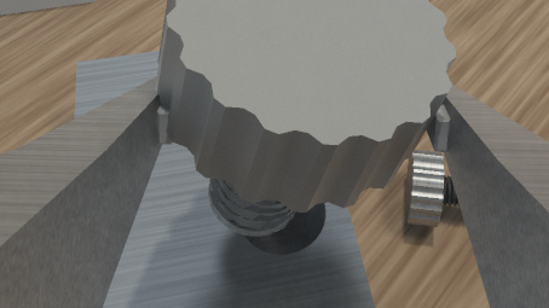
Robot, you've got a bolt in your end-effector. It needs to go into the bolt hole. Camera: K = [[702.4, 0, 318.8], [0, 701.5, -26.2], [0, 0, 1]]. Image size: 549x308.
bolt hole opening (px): [282, 212]
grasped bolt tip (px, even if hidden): [252, 194]
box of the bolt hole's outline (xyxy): [238, 173, 325, 254]
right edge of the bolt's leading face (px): [293, 197]
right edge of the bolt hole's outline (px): [325, 209]
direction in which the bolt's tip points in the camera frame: [-0.25, 0.72, 0.65]
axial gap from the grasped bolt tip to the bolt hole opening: 14 mm
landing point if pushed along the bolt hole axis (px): [254, 226]

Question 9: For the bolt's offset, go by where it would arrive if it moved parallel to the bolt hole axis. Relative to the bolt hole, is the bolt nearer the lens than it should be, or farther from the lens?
Nearer

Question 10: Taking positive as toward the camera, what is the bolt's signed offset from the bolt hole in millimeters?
+3 mm

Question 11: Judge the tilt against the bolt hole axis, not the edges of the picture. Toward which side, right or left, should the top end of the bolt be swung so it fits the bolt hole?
left

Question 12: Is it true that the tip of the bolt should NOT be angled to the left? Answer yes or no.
yes
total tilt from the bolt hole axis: 12°
